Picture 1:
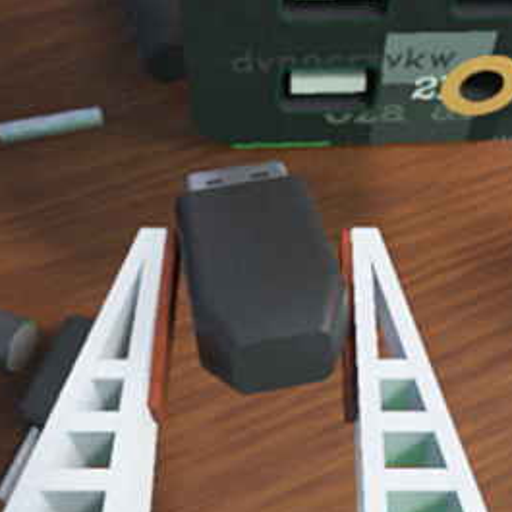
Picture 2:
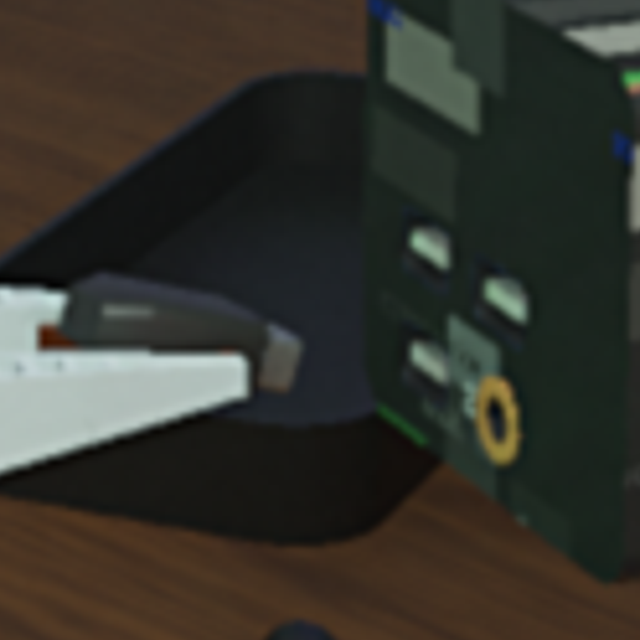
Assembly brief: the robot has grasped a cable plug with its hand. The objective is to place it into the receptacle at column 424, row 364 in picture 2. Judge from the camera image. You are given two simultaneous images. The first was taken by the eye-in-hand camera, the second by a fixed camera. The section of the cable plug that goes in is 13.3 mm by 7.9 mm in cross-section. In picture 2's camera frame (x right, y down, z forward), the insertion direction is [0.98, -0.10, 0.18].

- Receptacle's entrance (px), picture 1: (328, 90)
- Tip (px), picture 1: (236, 192)
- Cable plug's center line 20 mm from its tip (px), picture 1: (262, 285)
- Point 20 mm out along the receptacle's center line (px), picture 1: (341, 200)
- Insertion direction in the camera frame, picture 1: [-0.07, -0.84, 0.55]
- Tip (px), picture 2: (271, 354)
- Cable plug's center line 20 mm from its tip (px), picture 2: (156, 332)
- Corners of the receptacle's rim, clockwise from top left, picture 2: (402, 320), (446, 352), (445, 409), (402, 376)
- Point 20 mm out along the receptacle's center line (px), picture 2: (292, 381)
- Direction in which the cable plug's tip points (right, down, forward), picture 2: [0.90, 0.20, 0.38]
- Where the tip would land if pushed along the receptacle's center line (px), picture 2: (382, 340)
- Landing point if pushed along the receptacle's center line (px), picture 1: (233, 97)

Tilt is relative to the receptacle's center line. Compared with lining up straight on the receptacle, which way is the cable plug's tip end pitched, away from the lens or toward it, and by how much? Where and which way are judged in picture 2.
Away from the lens, 15°

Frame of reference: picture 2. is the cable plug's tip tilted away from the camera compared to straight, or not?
yes

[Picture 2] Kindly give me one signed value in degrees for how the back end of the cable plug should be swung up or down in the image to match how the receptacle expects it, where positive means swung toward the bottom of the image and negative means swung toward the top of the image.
+15°

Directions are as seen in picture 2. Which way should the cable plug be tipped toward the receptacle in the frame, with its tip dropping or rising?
rising

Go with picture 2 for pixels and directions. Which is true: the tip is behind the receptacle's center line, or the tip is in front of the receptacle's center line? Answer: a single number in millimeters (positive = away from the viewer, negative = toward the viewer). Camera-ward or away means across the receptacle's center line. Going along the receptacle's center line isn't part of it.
13.1

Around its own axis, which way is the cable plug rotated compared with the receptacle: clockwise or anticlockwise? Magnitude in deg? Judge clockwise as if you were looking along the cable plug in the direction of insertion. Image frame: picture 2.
2 deg anticlockwise
